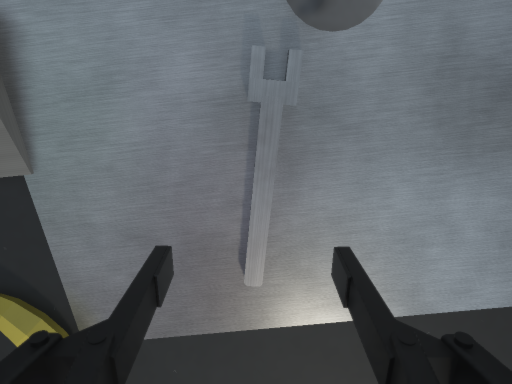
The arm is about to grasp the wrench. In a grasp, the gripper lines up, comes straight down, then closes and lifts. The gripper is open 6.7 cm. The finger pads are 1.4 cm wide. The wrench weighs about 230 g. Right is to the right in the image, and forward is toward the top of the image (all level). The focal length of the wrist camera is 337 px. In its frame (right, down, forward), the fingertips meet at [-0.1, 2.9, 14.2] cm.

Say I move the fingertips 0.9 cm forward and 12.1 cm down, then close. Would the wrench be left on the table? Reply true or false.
false

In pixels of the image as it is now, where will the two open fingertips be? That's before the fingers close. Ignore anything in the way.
[208, 163] and [297, 164]

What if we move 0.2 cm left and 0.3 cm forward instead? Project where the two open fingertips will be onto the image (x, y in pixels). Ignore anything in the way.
[167, 254] and [327, 255]

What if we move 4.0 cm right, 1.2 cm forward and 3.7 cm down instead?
[264, 201] and [395, 202]

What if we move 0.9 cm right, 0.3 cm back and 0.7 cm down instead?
[197, 256] and [347, 257]

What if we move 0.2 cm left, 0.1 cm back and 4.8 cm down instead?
[189, 215] and [309, 216]
